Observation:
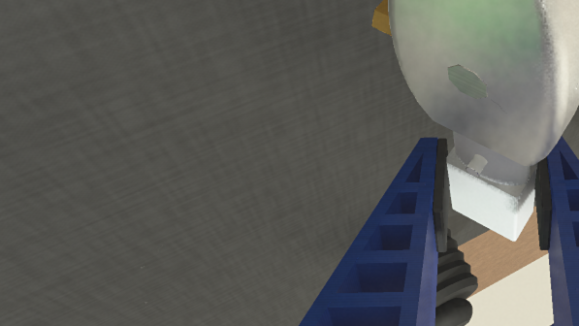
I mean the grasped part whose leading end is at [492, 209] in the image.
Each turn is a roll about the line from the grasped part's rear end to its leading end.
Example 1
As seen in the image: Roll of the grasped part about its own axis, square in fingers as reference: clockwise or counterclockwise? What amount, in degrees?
Clockwise, 30.8 degrees

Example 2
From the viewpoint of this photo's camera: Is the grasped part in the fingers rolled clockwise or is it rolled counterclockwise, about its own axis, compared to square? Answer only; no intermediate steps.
Clockwise

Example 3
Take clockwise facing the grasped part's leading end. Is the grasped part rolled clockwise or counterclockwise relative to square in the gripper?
Counterclockwise
